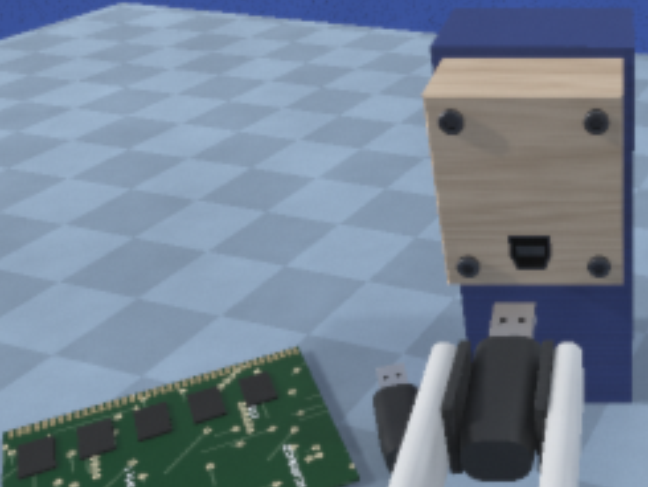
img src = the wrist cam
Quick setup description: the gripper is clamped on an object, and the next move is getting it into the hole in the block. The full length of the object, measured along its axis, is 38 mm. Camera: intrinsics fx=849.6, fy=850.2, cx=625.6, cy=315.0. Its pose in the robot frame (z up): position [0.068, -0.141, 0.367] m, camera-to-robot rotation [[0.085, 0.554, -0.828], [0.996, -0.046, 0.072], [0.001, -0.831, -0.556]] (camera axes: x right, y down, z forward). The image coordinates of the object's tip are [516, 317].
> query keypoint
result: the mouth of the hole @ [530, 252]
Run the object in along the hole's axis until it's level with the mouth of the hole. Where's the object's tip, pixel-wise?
[529, 248]
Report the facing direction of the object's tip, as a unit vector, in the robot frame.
[-0.99, 0.07, 0.07]
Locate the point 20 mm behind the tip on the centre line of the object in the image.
[506, 385]
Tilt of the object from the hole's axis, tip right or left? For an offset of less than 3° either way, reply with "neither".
neither
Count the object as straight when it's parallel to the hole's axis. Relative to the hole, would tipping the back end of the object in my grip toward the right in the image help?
No
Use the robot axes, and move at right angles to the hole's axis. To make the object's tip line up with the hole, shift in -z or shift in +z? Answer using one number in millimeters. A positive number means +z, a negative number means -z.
-1
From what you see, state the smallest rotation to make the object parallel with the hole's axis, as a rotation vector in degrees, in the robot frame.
[0, -4, -1]
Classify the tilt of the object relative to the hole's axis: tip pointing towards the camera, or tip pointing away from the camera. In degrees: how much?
4° towards
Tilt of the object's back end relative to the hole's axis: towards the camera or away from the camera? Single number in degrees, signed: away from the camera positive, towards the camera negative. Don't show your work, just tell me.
+4
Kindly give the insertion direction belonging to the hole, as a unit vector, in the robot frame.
[-1.00, 0.08, 0.00]
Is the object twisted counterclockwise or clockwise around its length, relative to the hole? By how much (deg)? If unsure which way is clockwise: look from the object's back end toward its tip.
0°
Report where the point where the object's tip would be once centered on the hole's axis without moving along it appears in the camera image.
[517, 321]
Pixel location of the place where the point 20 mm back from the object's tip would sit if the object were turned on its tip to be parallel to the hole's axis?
[504, 379]
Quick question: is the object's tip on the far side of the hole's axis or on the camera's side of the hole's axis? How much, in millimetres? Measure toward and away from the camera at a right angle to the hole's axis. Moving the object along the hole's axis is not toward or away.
1 mm to the camera's side
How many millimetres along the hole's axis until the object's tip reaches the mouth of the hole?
28 mm
